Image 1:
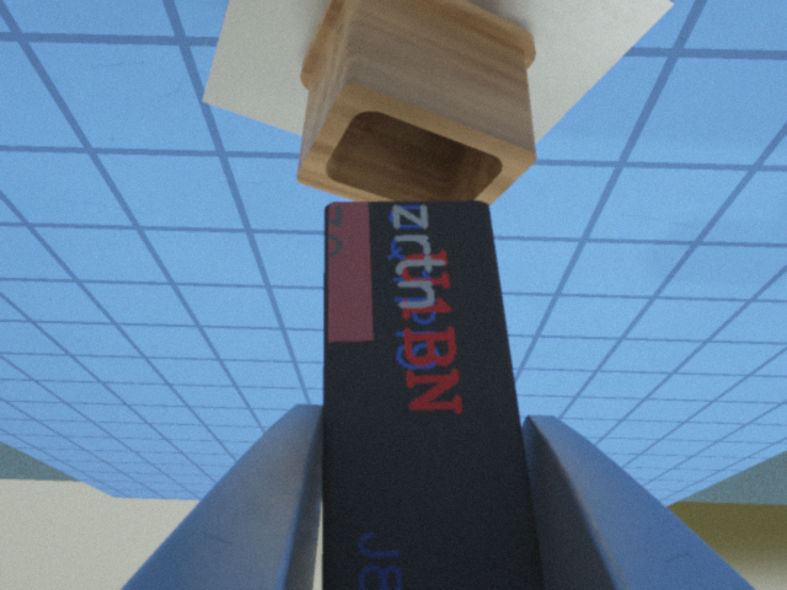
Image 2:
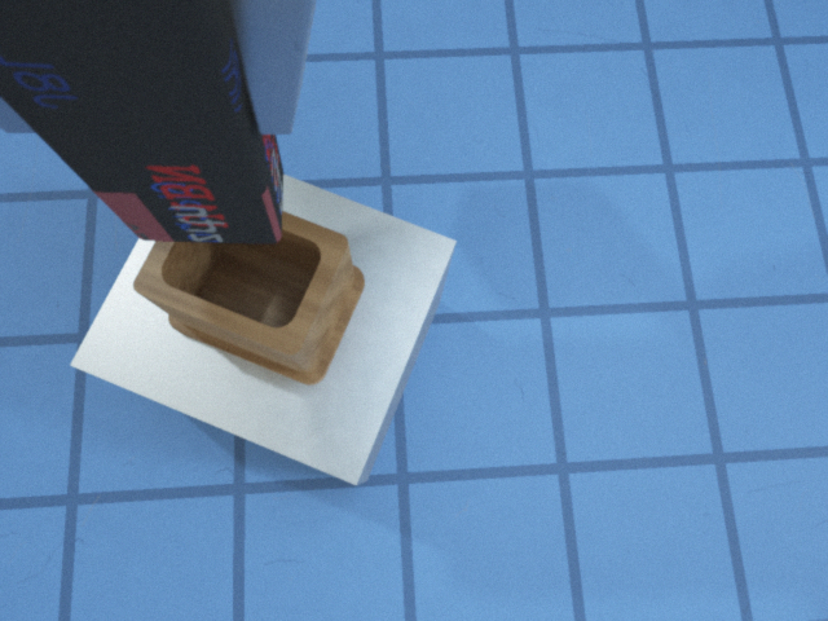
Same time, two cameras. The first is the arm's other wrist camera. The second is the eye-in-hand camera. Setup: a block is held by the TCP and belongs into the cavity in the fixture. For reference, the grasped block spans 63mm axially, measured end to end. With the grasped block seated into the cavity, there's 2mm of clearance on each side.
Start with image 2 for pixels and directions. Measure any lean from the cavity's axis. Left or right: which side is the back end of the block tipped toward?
Right
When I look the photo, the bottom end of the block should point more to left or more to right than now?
right
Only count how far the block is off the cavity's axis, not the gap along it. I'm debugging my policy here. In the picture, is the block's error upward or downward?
Upward
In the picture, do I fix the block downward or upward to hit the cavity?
Fix it downward in the picture.
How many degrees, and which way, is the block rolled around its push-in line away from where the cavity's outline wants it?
22.6° counterclockwise.
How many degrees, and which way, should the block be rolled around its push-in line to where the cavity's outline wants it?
22.6° clockwise.
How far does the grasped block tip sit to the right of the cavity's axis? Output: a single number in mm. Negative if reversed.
-1.6
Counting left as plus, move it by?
-1.6 mm
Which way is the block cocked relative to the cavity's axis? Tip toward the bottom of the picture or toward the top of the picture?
up
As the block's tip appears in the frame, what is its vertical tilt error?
Tip tilted up
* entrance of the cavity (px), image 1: [413, 169]
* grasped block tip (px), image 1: [404, 227]
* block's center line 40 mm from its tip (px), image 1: [422, 499]
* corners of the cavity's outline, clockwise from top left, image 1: [360, 104], [511, 161], [454, 220], [319, 176]
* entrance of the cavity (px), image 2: [241, 263]
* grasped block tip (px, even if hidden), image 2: [212, 202]
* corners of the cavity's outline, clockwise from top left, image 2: [198, 196], [327, 246], [286, 333], [154, 279]
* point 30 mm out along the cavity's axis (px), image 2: [195, 200]
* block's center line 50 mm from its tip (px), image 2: [109, 10]
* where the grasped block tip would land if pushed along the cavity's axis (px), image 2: [235, 236]
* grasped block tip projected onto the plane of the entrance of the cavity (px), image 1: [406, 146]
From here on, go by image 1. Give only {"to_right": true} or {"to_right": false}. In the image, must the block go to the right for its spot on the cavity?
{"to_right": true}
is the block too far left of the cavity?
yes
